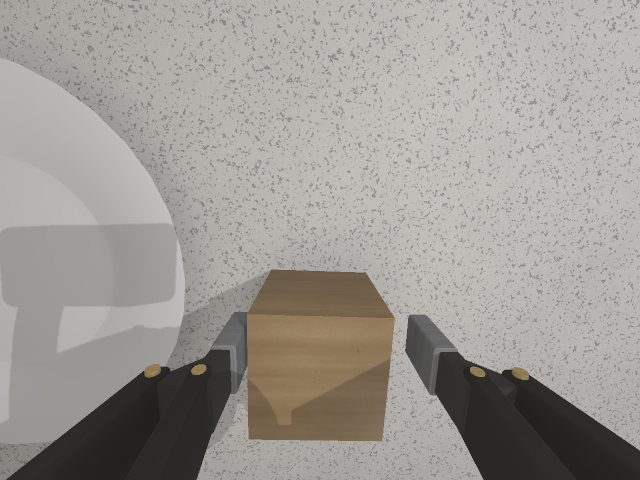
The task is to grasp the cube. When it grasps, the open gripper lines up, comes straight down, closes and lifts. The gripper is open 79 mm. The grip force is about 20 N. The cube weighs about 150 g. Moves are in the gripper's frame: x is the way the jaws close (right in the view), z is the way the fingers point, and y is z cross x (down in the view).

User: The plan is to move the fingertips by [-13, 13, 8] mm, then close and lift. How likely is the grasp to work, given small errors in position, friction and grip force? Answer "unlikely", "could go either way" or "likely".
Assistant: could go either way

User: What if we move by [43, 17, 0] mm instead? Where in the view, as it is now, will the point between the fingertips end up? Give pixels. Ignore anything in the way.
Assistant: [410, 362]

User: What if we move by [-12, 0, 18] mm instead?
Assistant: [308, 315]
